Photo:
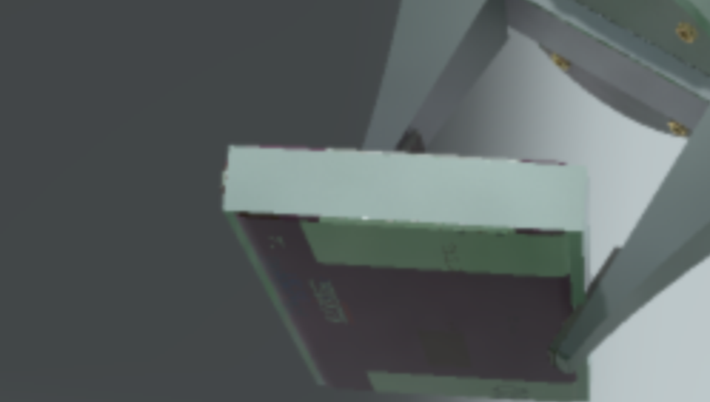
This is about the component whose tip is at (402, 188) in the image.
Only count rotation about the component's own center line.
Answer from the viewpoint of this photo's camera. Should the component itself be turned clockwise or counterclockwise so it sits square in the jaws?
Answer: clockwise
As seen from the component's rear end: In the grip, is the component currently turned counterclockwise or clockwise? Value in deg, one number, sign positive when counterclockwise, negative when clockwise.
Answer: -27.9
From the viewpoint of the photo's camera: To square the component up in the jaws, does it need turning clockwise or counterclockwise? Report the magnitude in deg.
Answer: 27.9 degrees clockwise
